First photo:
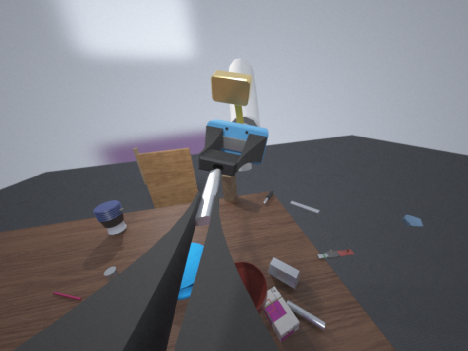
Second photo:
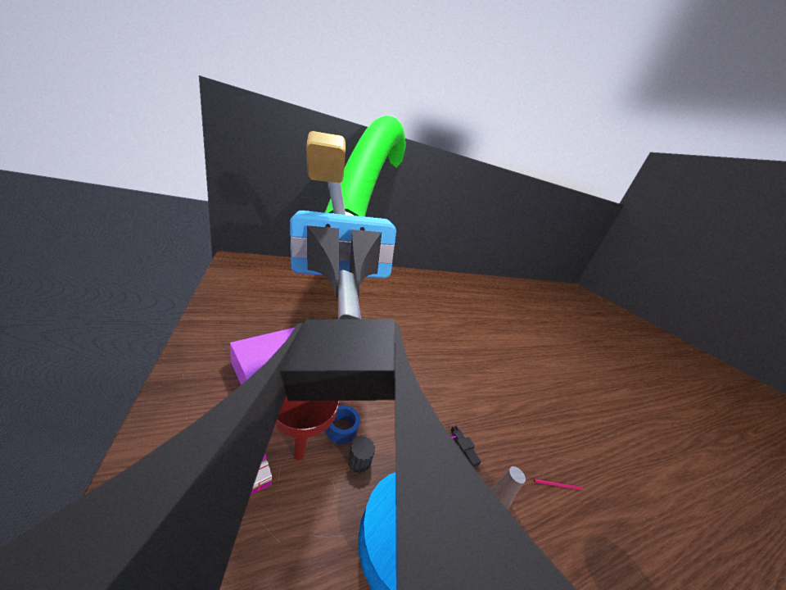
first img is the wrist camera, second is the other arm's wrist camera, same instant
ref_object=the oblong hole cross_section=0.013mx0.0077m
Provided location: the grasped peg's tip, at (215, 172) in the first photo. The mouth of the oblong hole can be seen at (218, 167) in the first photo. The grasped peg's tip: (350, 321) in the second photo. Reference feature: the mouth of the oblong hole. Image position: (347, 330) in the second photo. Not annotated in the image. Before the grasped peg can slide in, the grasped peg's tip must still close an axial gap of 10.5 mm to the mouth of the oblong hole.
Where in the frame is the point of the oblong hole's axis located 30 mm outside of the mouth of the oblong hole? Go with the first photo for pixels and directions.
(209, 178)
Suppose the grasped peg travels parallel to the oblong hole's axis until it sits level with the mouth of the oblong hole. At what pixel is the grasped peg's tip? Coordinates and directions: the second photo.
(347, 333)
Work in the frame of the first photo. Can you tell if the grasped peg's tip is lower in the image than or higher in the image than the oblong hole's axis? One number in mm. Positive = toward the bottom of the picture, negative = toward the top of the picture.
1.8
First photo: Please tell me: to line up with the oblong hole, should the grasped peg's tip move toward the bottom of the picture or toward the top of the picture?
up
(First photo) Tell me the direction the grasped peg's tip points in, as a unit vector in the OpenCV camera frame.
[0.01, -0.47, 0.88]
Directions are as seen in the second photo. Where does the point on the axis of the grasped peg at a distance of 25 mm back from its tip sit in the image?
(348, 301)
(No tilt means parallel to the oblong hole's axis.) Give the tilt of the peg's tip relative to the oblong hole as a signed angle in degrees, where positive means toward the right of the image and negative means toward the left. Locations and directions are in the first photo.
-10°
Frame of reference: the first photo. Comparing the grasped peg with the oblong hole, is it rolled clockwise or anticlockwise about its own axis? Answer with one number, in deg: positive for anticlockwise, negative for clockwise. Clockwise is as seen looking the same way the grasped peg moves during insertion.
27
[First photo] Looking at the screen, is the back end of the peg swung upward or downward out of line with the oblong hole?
downward
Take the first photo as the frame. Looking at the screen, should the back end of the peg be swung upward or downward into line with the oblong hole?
upward
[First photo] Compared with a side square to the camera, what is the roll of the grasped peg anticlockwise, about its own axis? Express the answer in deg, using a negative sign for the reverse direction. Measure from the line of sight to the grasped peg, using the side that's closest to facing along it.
34
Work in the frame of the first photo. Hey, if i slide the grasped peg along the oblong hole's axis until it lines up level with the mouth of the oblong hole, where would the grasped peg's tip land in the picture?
(218, 169)
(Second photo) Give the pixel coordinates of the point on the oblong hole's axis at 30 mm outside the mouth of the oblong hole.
(354, 301)
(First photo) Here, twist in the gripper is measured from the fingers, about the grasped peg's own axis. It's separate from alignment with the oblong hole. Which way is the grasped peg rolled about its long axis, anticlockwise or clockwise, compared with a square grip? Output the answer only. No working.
anticlockwise
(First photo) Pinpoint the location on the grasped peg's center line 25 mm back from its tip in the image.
(212, 185)
